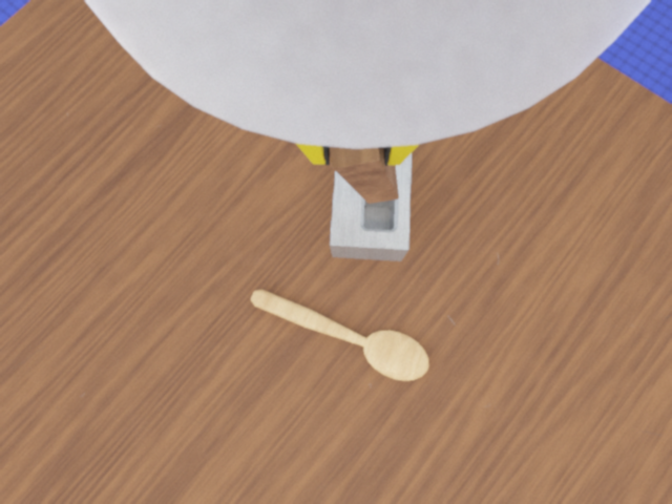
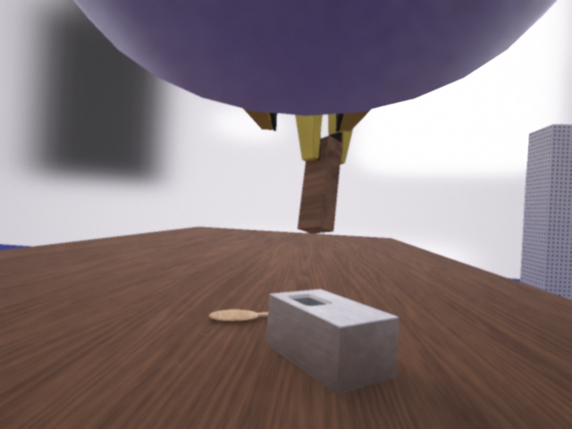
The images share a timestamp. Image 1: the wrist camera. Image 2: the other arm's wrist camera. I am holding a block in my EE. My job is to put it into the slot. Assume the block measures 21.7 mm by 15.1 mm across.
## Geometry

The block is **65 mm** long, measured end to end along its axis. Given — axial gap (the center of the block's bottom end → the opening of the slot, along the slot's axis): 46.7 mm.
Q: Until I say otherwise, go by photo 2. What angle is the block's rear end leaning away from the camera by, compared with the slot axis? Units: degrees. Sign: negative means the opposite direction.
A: 15
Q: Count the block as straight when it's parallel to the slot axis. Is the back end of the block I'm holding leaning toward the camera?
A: No.
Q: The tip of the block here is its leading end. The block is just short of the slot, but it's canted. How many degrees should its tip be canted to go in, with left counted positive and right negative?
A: -3°
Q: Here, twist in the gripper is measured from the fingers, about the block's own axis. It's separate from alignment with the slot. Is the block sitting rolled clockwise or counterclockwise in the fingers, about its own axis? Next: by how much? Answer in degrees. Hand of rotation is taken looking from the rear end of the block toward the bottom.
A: 7° counterclockwise
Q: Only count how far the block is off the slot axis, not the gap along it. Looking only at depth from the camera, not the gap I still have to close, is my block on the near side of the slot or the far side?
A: It's on the far side.
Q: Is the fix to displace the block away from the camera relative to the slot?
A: No
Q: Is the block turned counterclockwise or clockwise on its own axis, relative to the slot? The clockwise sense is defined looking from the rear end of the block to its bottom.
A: Counterclockwise
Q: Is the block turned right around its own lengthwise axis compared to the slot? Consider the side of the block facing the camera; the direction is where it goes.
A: Yes
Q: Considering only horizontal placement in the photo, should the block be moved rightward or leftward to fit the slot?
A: It should be moved leftward.
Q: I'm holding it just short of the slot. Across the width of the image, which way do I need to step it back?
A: To the left.
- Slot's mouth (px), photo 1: [379, 208]
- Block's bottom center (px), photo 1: [380, 178]
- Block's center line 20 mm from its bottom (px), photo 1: [374, 168]
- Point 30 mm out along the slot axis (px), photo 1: [383, 189]
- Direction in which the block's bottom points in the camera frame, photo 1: [0.25, 0.05, 0.97]
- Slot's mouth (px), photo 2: [309, 299]
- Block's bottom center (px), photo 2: [315, 230]
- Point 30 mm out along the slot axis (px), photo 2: [311, 255]
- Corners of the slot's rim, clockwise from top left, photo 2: [288, 296], [309, 294], [331, 302], [308, 305]
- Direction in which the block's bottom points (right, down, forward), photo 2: [-0.13, 0.96, -0.25]
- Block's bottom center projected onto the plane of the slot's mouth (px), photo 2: [311, 298]
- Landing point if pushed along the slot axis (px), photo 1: [375, 210]
